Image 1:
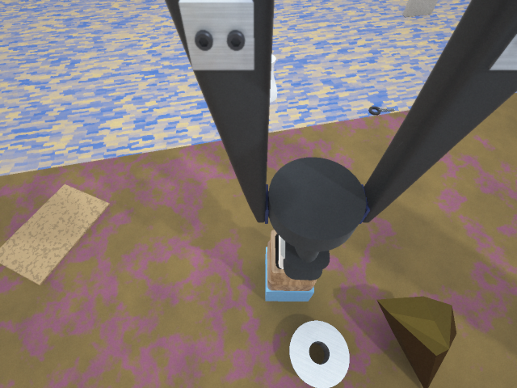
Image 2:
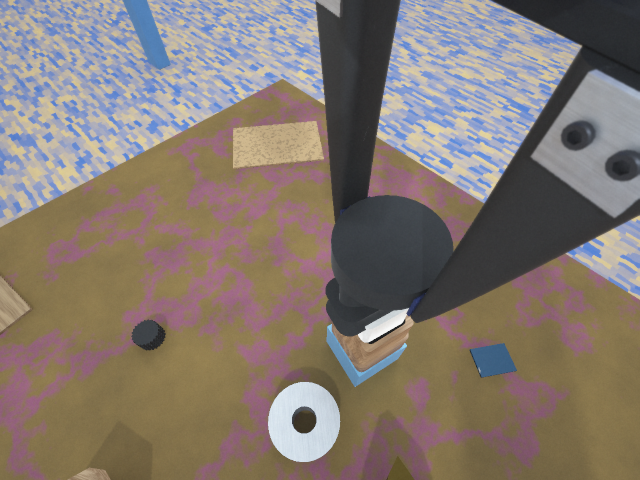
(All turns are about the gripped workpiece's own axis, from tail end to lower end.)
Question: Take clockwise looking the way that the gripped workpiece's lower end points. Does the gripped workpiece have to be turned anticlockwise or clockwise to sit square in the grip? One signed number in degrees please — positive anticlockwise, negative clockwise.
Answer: 3
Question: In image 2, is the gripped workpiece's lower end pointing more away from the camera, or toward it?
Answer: away
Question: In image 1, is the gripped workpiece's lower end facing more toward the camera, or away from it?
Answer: away
